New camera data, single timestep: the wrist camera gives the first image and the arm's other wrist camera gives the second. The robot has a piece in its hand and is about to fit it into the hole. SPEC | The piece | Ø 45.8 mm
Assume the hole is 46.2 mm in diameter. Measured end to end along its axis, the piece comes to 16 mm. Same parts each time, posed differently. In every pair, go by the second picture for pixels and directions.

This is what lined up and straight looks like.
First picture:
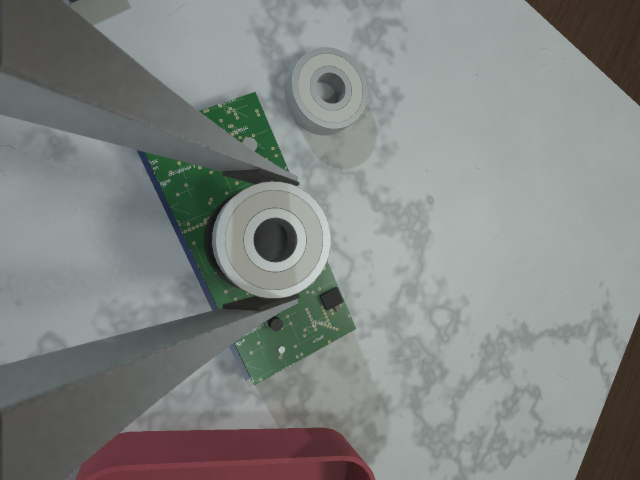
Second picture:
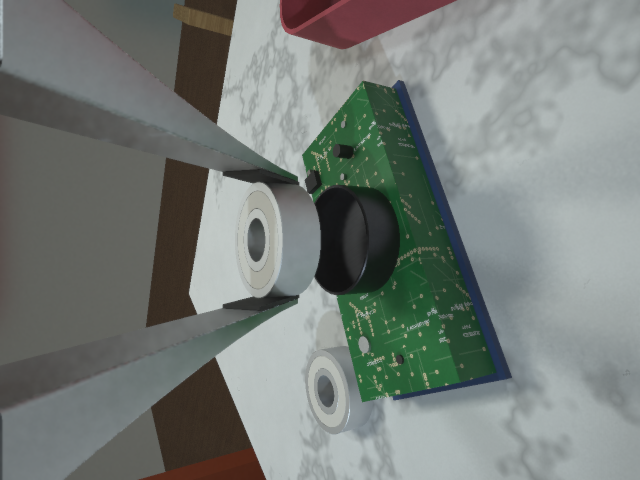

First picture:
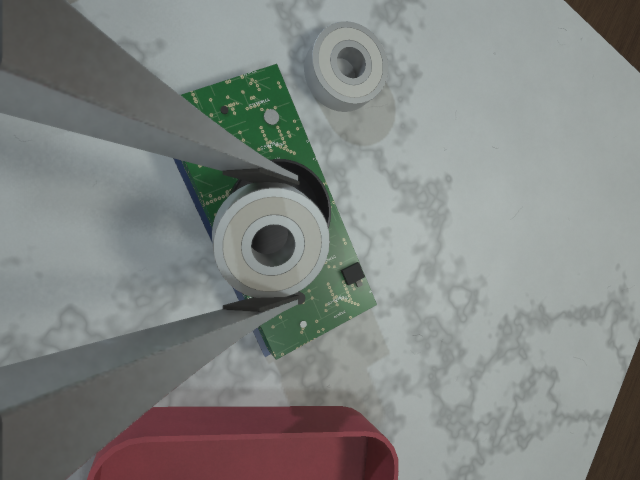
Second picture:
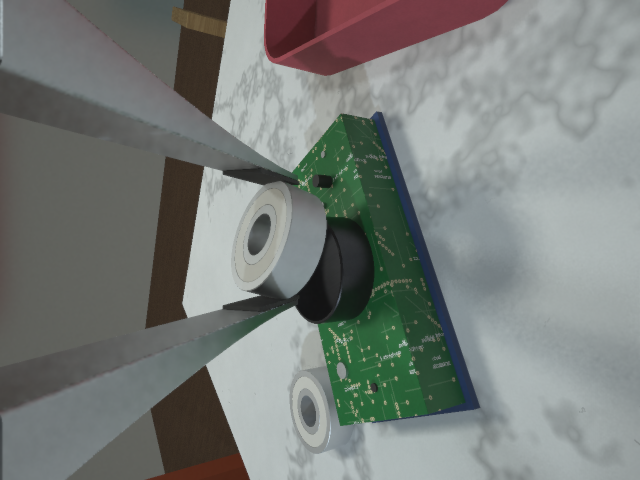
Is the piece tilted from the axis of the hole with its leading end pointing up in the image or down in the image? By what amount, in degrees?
17° down

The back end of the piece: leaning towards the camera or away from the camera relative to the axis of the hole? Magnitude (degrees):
3° towards

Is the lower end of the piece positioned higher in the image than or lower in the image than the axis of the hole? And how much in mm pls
11 mm higher

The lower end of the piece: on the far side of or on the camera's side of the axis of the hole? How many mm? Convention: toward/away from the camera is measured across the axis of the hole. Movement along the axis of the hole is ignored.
11 mm to the camera's side

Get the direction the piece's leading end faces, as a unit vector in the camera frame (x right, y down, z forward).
[0.78, 0.29, 0.55]
